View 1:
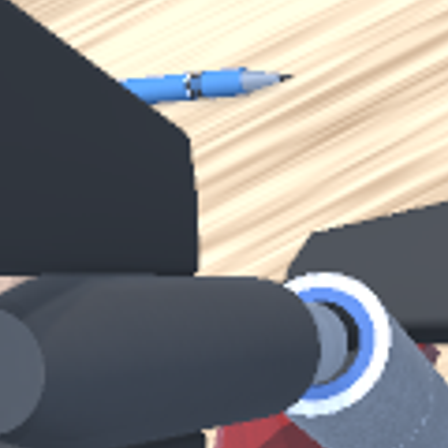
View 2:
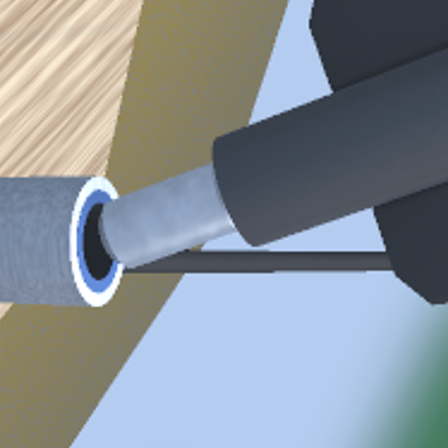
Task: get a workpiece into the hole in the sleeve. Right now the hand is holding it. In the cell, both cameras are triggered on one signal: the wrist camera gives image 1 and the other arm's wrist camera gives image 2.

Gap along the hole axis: 0.001 m
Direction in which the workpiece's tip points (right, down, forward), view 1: [0.15, -0.05, 0.99]

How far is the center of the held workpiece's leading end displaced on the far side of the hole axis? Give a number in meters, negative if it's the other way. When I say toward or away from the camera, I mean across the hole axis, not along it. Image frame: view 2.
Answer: 0.000

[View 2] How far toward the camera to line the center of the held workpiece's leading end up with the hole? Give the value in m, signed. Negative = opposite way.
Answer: 0.000
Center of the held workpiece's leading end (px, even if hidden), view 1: (312, 342)
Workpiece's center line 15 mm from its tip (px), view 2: (287, 174)
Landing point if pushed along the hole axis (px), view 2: (99, 237)

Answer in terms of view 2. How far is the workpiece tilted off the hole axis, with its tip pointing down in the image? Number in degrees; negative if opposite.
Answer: 19

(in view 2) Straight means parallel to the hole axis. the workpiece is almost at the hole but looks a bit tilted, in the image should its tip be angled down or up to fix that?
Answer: its tip should be angled up.
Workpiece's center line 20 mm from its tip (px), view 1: (193, 353)
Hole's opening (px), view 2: (99, 241)
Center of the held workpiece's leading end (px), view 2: (111, 238)
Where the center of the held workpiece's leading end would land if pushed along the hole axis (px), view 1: (317, 347)

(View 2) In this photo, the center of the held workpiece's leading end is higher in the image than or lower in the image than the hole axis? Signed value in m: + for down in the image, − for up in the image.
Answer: 0.000
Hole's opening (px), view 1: (317, 343)
